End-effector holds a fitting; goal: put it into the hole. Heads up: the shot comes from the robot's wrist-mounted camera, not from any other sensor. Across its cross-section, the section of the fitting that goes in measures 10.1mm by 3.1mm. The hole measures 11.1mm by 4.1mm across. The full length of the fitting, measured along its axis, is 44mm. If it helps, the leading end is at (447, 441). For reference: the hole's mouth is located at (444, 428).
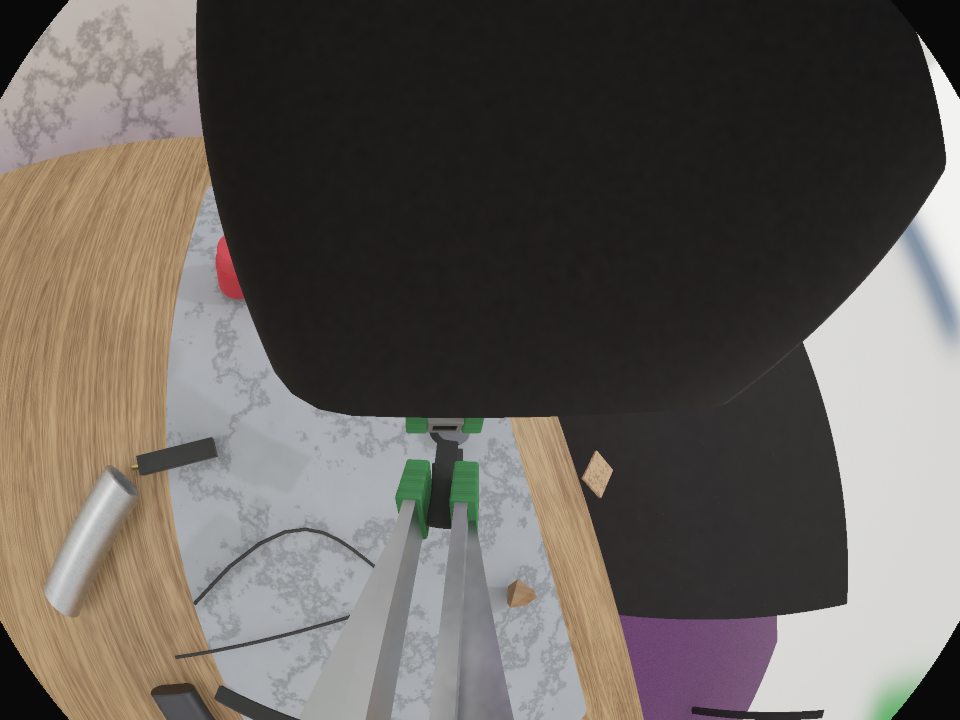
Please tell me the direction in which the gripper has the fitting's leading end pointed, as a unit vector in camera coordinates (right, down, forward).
[0.02, -0.65, 0.76]
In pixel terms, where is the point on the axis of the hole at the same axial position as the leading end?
(446, 442)
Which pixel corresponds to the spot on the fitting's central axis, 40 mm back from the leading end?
(440, 517)
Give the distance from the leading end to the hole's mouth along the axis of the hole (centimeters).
0.79 cm
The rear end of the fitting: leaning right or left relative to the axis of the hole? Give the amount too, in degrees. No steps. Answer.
left, 9°
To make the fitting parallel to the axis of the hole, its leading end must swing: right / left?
left
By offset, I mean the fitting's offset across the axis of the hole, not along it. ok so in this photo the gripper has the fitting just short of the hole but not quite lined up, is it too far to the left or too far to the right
too far to the right
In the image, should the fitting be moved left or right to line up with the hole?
Left
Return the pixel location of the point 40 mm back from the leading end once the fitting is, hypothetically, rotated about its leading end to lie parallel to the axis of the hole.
(456, 522)
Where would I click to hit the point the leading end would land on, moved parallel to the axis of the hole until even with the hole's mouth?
(446, 427)
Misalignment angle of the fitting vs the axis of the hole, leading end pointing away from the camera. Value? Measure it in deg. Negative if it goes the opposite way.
12
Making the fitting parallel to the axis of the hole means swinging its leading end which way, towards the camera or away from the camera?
towards
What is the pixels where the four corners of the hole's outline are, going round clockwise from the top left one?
(434, 426), (456, 426), (454, 430), (433, 430)
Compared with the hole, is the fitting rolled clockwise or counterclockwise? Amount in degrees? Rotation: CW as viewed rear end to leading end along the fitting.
counterclockwise, 2°
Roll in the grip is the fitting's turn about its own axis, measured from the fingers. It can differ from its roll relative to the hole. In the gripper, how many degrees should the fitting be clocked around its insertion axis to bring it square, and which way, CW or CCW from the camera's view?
12° CCW
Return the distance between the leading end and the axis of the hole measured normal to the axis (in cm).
0.12 cm
